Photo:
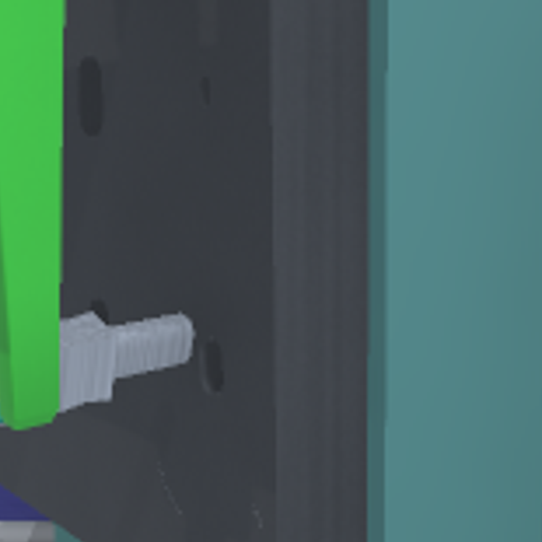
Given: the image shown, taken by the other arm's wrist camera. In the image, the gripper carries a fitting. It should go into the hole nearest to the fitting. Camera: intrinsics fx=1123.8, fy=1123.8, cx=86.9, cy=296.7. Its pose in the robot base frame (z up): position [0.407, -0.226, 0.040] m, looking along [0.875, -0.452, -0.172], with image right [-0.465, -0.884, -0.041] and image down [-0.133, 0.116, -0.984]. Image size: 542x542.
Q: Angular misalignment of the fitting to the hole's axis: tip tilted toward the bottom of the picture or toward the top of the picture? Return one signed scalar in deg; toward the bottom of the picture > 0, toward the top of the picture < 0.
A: -3
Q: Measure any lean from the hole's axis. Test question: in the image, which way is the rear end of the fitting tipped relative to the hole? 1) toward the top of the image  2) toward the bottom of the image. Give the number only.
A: 2
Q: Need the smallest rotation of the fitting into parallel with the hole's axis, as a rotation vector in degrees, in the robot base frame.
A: [3, 0, -1]
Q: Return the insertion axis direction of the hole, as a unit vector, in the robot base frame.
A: [0.00, -1.00, 0.00]
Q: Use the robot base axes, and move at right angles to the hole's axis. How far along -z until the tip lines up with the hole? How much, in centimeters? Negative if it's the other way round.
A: 0.32
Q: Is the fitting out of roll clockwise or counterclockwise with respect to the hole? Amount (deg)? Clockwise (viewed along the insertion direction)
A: Can't tell exactly from this view: probably between 46° clockwise and 17° clockwise. I'd look again from closer, or from another side.
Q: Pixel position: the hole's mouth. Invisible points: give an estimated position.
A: (211, 367)
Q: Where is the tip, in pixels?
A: (183, 338)
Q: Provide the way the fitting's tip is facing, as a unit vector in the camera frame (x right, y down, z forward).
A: [0.87, -0.16, 0.46]
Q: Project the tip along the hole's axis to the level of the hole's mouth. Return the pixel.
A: (196, 336)
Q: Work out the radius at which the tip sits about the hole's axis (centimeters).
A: 0.44
